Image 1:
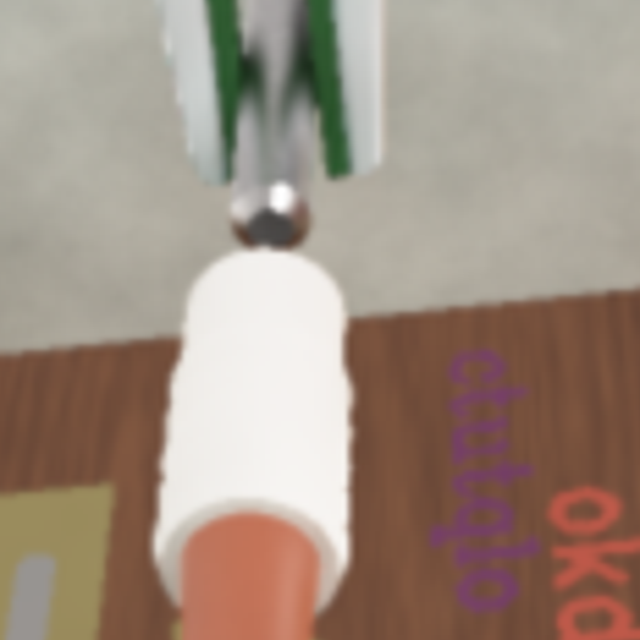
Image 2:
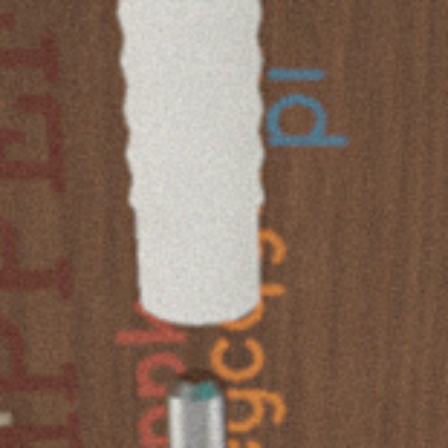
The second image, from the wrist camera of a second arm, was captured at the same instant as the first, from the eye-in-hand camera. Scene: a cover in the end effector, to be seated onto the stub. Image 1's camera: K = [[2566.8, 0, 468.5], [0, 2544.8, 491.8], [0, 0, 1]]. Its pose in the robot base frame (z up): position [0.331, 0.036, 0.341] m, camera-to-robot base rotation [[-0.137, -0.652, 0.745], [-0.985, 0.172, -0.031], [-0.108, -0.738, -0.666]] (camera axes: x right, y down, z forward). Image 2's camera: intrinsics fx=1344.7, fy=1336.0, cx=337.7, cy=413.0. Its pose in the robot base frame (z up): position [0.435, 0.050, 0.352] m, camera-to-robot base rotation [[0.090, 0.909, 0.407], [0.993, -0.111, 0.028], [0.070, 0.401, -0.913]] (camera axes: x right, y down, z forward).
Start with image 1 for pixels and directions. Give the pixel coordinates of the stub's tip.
[270, 228]
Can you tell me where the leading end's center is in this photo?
[265, 313]
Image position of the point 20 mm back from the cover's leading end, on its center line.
[255, 484]
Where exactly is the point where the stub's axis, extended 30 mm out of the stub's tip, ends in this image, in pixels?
[254, 480]
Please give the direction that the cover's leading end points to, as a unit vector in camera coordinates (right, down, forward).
[-0.03, -0.60, 0.80]
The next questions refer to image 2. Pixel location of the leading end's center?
[200, 301]
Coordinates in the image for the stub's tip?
[195, 376]
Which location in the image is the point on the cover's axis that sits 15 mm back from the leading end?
[194, 145]
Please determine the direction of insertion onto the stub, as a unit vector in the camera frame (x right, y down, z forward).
[-0.02, 0.88, 0.48]
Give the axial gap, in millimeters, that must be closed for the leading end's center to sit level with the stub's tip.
6.3 mm
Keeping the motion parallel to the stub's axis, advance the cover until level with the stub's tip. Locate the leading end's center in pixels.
[202, 361]
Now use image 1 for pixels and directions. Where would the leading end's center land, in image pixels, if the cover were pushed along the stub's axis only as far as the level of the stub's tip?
[268, 265]
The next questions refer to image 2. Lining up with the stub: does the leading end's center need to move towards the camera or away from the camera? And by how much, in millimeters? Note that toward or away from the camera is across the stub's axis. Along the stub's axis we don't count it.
3.0 mm towards
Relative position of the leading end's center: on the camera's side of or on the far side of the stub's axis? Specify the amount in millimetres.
3.0 mm to the far side
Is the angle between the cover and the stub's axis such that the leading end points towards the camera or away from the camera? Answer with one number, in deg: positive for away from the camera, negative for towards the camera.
0
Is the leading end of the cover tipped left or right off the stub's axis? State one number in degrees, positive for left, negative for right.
0
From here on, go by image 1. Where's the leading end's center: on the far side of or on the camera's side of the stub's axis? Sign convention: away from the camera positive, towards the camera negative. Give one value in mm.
+3.1
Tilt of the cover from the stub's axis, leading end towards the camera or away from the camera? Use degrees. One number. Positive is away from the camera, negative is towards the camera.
0
